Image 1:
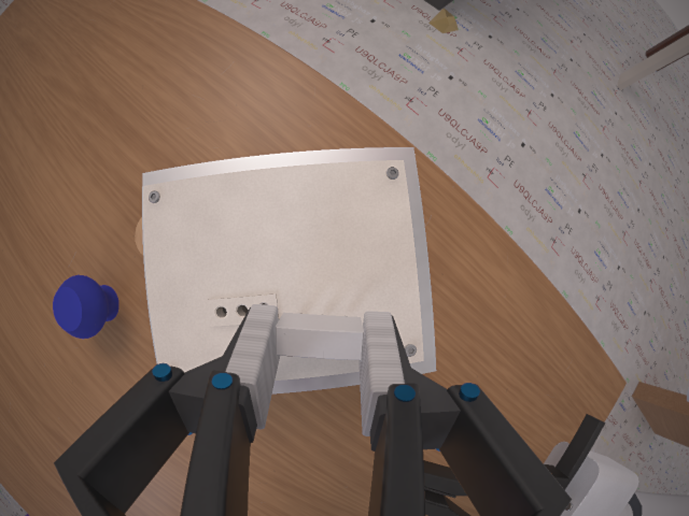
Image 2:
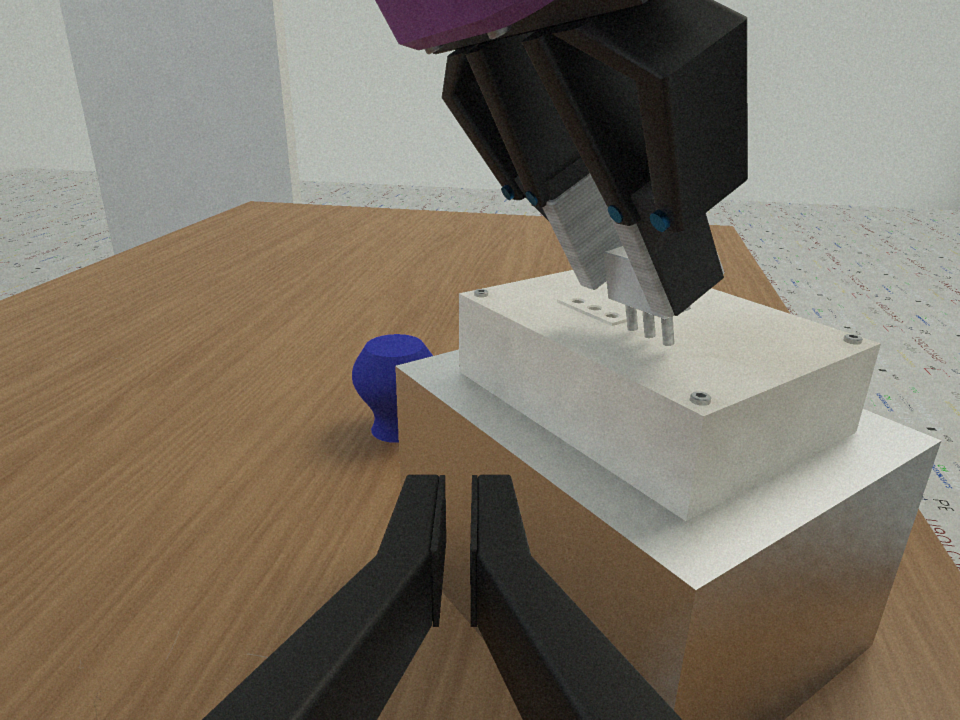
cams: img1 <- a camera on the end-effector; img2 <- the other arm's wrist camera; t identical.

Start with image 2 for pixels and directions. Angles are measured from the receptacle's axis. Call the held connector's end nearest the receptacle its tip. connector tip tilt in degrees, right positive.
10

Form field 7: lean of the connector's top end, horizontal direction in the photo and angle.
Left, 10°

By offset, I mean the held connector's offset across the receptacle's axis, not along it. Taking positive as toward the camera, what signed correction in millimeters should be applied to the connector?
-23.4 mm

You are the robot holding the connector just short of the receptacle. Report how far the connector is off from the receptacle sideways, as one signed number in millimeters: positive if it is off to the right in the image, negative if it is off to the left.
+17.4 mm

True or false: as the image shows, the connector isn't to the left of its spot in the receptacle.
True

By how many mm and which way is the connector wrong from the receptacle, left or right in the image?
17.4 mm right

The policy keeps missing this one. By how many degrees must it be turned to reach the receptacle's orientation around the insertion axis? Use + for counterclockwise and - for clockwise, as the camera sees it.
9°
